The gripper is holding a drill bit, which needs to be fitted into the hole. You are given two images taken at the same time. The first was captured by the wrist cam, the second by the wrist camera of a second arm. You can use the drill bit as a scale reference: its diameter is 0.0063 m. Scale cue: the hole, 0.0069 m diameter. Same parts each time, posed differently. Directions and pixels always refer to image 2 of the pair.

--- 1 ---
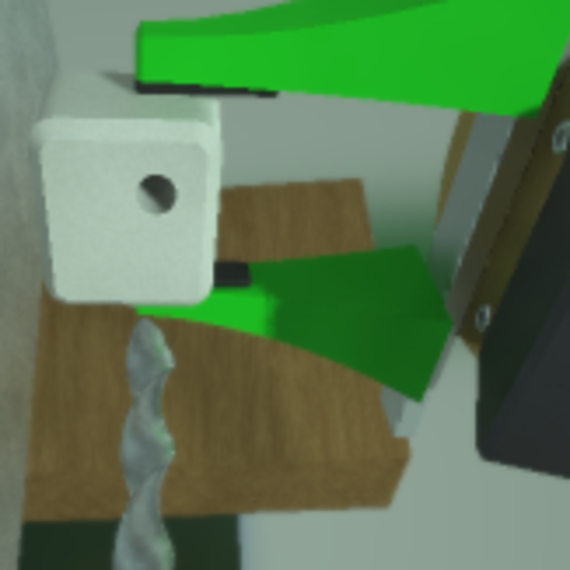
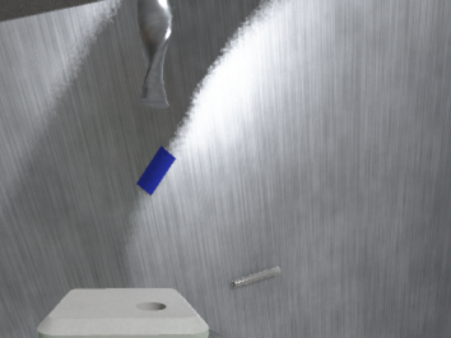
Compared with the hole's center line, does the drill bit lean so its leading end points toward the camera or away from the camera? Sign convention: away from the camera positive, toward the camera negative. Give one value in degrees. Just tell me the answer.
0

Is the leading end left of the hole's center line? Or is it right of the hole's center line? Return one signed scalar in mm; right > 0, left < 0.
-0.1

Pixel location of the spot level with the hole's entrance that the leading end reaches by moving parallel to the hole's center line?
(150,306)

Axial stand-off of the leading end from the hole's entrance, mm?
38.2 mm

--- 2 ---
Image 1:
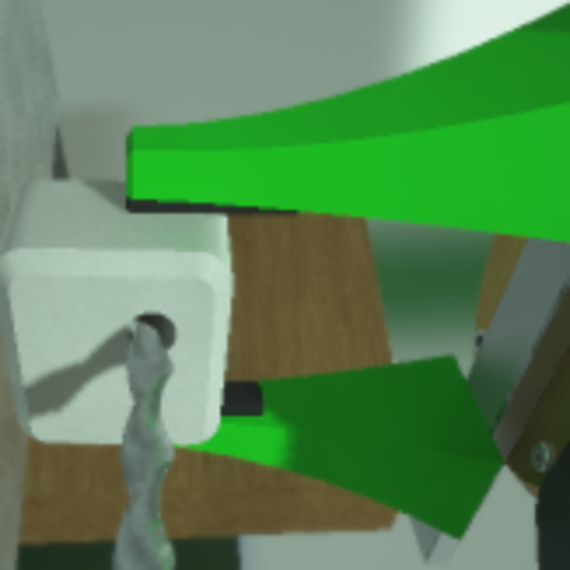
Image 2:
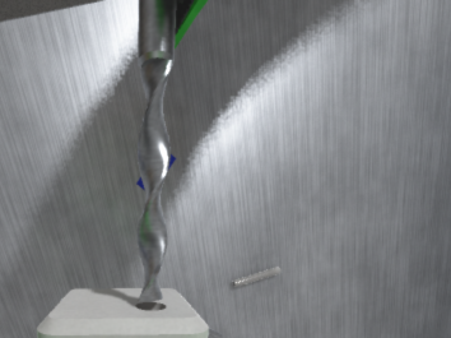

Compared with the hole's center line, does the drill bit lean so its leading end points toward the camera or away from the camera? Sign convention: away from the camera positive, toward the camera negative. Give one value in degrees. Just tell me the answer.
0

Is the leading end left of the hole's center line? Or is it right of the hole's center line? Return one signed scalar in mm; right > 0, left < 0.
0.0

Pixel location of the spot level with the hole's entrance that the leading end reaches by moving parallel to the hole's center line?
(150,306)

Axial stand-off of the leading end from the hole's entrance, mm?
1.5 mm

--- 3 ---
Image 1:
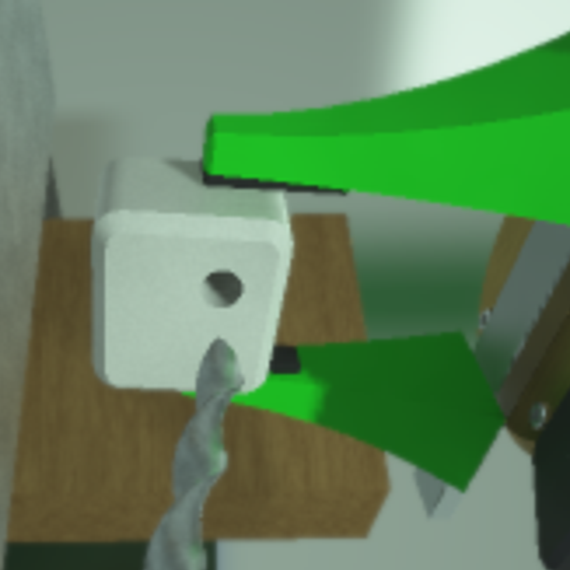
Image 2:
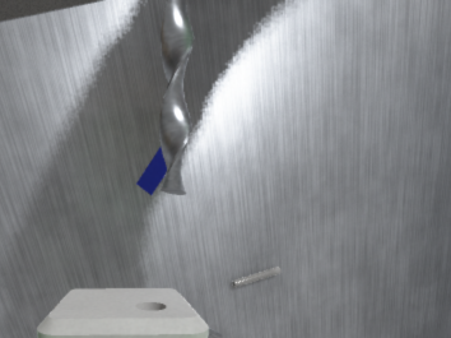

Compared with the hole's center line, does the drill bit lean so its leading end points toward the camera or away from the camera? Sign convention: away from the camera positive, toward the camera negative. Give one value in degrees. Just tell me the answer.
-11

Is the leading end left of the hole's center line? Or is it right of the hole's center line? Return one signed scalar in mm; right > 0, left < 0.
+4.0

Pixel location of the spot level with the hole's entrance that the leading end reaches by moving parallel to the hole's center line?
(169,304)

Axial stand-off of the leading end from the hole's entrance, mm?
23.5 mm
